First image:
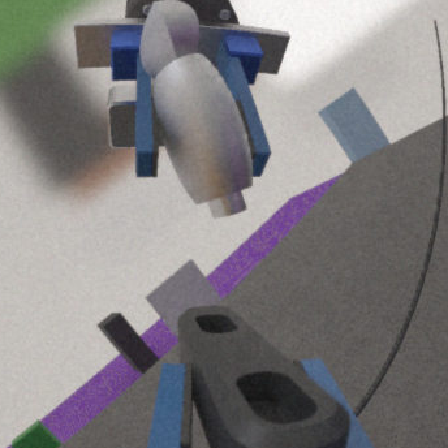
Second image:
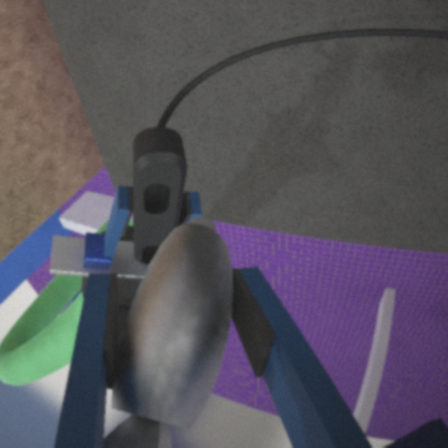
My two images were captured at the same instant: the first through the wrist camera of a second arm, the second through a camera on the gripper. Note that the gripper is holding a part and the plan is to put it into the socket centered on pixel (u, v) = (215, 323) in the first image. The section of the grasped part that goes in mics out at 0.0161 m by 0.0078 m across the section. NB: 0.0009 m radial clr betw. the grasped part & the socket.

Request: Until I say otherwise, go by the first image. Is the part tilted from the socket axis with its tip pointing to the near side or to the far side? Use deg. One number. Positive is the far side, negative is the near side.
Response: 6
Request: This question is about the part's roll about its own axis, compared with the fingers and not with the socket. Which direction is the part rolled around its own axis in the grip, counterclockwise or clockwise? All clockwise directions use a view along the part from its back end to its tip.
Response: Counterclockwise
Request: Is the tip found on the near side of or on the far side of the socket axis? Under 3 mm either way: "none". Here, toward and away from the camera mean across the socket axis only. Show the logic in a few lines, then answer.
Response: The first image: tip at (229, 214), socket at (215, 323)
The second image: tip at (202, 234), socket at (156, 199)
Let g be the gap along the axis, d the offset away from the first image's camera, and s the offset to the right in the first image
s ≈ 4.9 mm
In the first image it looks 34.7 mm out along the axis: 0.96 g + 0.29 d - 0.01 s = 34.7
In the second image it looks 10.8 mm out along the axis: 0.77 g - 0.6 d + 0.21 s = 10.8
Solving: g = 29.6 mm, d = 21.7 mm
=> Far side
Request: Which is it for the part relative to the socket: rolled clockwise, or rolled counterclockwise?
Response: Counterclockwise
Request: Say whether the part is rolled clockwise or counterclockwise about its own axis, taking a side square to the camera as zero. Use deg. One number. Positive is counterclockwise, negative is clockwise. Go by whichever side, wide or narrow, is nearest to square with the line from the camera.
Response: 25
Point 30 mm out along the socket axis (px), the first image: (212, 211)
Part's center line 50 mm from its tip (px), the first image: (179, 73)
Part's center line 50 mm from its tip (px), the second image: (152, 418)
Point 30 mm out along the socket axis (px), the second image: (161, 271)
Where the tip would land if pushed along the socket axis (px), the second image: (189, 160)
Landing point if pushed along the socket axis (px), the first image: (231, 303)
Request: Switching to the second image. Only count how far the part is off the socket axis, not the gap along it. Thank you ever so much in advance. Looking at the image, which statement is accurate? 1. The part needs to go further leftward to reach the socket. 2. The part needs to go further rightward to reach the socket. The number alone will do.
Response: 1
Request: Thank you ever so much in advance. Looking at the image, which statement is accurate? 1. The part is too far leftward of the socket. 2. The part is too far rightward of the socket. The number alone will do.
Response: 2
